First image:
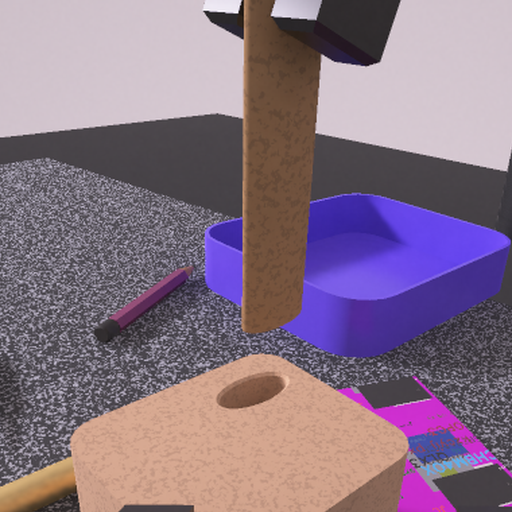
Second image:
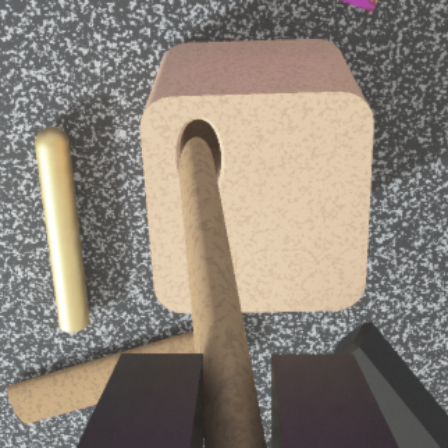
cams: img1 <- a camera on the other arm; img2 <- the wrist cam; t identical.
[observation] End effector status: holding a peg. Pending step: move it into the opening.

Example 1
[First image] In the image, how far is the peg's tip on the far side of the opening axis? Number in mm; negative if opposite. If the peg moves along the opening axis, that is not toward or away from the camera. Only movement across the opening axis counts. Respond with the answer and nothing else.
3.9
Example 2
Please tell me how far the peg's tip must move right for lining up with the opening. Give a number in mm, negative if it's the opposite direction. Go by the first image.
-5.2
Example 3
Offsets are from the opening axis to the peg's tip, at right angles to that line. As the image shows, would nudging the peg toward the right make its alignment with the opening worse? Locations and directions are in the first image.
Yes
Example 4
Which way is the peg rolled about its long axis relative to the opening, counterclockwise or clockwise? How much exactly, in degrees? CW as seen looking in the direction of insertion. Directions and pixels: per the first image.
1 deg clockwise
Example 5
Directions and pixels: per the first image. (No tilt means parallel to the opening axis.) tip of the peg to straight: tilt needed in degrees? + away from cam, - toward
-9°
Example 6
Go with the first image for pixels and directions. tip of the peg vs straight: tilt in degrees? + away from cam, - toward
+9°
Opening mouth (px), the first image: [253, 389]
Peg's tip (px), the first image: [272, 318]
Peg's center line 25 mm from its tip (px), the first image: [275, 247]
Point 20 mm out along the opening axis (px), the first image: [255, 335]
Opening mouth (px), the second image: [200, 159]
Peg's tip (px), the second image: [196, 173]
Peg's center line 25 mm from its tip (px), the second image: [204, 227]
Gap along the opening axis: 24.2 mm
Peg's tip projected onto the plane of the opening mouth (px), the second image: [201, 139]
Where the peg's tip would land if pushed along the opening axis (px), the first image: [270, 383]
